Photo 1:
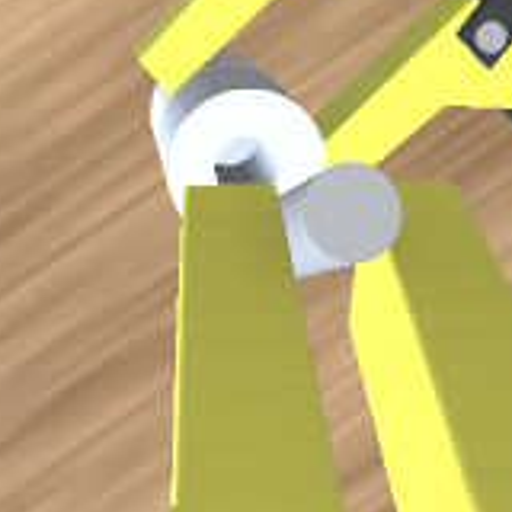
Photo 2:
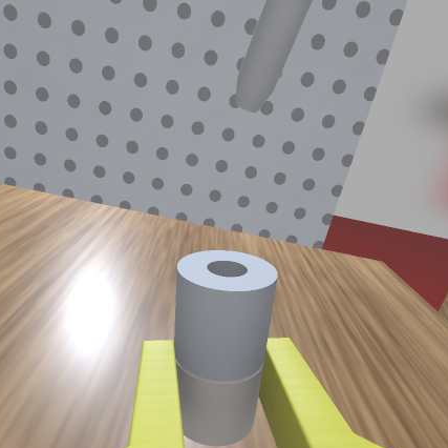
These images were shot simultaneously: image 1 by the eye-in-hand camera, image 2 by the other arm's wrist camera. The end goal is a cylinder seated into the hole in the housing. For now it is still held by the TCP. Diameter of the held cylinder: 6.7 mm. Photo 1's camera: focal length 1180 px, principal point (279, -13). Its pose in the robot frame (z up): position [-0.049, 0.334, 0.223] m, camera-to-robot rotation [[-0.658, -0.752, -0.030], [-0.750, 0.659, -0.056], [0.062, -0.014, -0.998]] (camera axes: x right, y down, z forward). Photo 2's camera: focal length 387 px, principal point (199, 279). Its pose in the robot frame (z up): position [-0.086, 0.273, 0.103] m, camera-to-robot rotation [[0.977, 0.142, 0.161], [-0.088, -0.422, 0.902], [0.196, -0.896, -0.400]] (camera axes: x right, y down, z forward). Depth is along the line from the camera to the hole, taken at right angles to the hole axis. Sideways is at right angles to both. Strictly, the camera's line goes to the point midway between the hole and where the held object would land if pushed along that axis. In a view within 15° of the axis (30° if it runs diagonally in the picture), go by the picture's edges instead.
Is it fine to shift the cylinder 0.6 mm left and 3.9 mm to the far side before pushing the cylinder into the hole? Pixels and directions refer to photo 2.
No. That move goes the wrong way. Tilt the cylinder's tail end 17° left and 12° to the far side, pivoting on its tip. Move the cylinder 0.6 mm left and 3.9 mm to the near side. Then push it straight in.
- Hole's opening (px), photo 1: (247, 168)
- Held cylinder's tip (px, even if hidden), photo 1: (249, 253)
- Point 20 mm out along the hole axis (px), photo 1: (271, 211)
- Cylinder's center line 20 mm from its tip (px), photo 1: (287, 238)
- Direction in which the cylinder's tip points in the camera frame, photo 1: [-0.18, 0.28, 0.94]
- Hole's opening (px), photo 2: (227, 268)
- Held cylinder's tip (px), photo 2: (246, 107)
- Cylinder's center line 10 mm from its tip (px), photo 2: (270, 45)
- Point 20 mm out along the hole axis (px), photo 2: (237, 166)
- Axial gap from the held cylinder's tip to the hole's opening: 29.6 mm
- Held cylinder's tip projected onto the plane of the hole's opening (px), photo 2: (230, 261)
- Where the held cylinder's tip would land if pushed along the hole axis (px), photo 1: (218, 180)
